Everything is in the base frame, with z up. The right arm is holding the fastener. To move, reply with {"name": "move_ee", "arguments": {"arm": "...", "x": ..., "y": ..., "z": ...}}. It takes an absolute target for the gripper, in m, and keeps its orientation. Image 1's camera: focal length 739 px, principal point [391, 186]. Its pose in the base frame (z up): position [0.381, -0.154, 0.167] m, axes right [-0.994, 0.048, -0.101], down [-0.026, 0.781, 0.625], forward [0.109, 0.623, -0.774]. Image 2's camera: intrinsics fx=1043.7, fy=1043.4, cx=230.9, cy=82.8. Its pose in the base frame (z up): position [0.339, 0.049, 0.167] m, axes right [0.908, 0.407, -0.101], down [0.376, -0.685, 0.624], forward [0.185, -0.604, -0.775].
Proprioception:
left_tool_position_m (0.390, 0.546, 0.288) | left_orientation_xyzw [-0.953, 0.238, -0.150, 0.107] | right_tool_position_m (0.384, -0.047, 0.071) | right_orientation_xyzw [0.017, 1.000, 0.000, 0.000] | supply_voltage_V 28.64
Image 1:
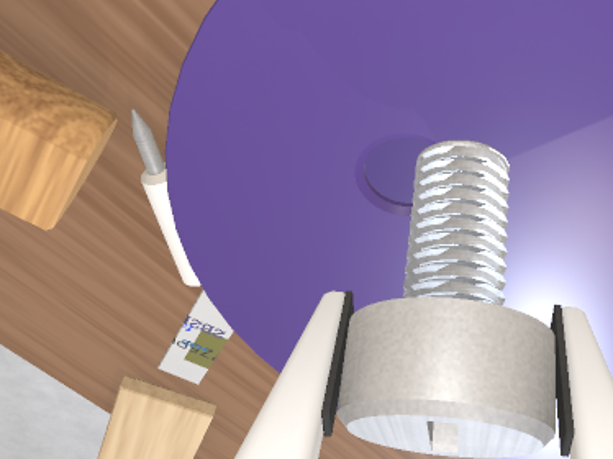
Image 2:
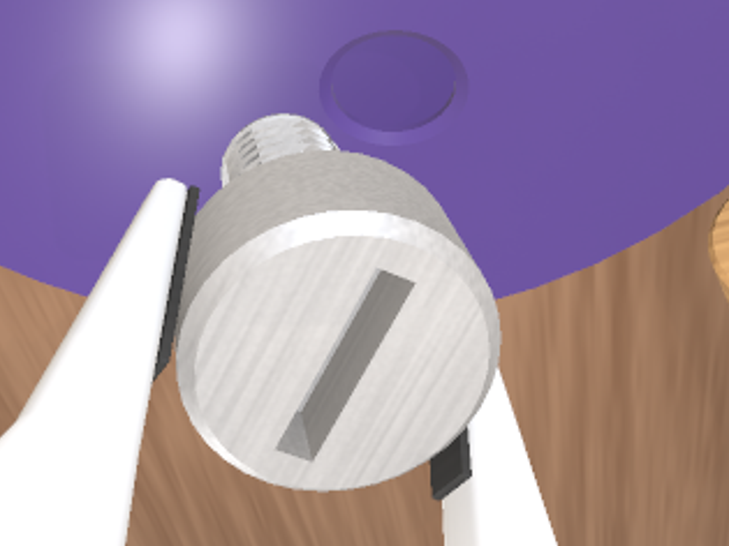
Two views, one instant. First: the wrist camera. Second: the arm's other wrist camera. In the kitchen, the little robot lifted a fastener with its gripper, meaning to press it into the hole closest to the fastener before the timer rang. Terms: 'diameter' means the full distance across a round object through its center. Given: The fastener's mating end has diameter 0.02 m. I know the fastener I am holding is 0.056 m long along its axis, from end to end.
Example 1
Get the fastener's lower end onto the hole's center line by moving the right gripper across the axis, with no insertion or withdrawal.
{"name": "move_ee", "arguments": {"arm": "right", "x": 0.397, "y": -0.033, "z": 0.071}}

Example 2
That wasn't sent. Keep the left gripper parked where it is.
{"name": "move_ee", "arguments": {"arm": "left", "x": 0.390, "y": 0.546, "z": 0.288}}
